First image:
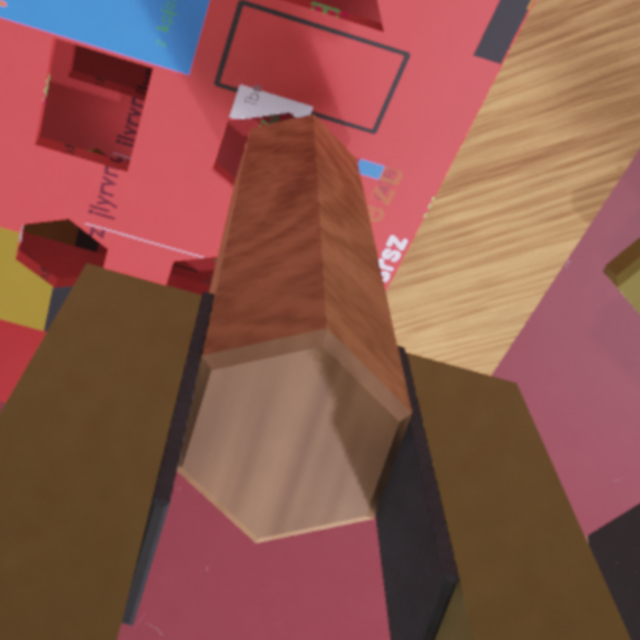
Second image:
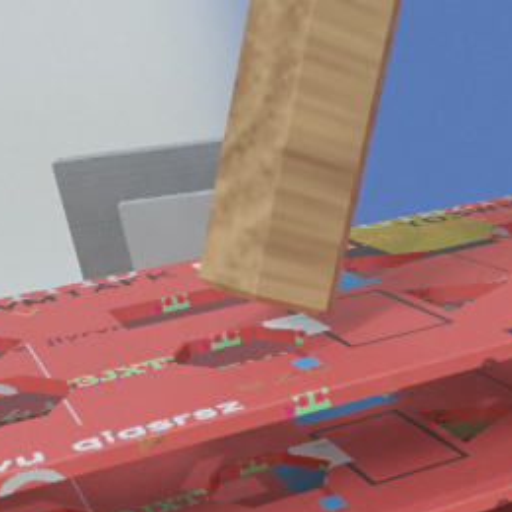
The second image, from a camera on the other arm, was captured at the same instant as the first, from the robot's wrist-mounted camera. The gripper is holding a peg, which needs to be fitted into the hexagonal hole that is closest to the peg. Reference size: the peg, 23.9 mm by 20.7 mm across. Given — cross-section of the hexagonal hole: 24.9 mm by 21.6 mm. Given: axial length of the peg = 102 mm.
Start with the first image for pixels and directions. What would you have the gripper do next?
Tilt the peg's back end 24° further from the camera, pivoting on its tip. Move the peg 0.46 cm to the left and 0.44 cm further from the camera. Then guide it straight in.
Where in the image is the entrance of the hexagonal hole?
[272, 161]
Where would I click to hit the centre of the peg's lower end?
[295, 172]
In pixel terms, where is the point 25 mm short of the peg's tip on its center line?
[294, 210]
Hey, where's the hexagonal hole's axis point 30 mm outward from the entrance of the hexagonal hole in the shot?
[251, 266]
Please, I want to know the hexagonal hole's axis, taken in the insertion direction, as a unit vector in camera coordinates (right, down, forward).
[0.10, -0.63, 0.77]
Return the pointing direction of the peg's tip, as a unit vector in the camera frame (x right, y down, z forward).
[0.00, -0.27, 0.96]
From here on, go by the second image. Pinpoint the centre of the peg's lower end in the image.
[267, 299]
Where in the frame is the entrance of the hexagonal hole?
[240, 344]
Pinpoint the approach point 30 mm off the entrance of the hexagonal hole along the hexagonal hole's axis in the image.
[200, 158]
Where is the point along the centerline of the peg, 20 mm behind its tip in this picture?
[292, 176]
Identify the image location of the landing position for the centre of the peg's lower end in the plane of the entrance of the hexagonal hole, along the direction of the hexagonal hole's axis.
[275, 343]
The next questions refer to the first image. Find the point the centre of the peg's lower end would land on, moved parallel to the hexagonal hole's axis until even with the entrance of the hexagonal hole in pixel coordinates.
[298, 148]
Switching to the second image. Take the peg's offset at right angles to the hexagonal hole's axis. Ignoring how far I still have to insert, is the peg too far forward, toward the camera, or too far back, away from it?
It's too far forward.
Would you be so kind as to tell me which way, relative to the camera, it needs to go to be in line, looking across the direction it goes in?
Away from the camera
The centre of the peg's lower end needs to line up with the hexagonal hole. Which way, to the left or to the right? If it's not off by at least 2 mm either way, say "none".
left
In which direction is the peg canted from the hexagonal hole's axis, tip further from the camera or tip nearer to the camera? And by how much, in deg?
8° nearer
